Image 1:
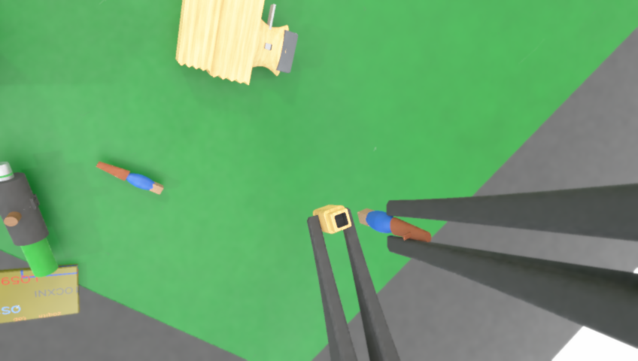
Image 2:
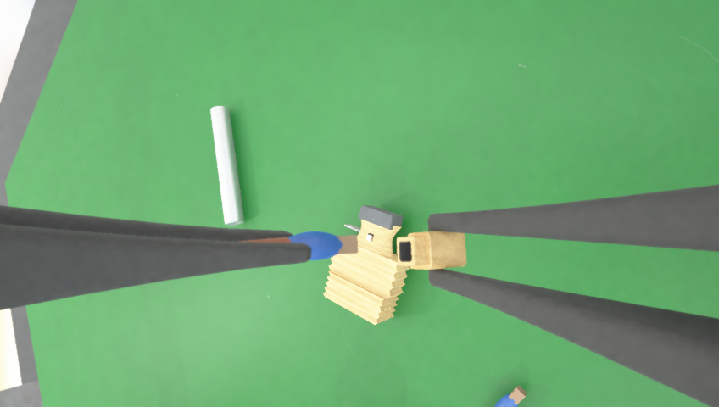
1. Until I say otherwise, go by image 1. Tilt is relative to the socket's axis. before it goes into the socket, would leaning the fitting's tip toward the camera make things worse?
yes
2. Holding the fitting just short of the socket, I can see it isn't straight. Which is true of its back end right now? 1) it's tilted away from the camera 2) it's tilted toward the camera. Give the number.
1
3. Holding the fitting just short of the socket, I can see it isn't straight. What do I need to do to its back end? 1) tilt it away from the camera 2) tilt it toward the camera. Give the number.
2
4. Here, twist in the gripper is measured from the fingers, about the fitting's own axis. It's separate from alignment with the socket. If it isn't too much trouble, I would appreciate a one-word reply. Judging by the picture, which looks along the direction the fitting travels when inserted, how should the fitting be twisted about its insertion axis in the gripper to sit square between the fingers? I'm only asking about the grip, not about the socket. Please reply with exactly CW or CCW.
CW
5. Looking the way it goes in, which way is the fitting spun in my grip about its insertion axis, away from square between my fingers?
Counterclockwise
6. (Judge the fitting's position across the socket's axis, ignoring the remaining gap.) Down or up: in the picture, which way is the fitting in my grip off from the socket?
up
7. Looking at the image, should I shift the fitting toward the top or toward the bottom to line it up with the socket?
Shift it toward the bottom of the image.
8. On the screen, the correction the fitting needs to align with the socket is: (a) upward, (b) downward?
(b) downward
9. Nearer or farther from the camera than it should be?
farther
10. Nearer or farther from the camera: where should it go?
nearer
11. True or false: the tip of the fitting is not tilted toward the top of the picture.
False
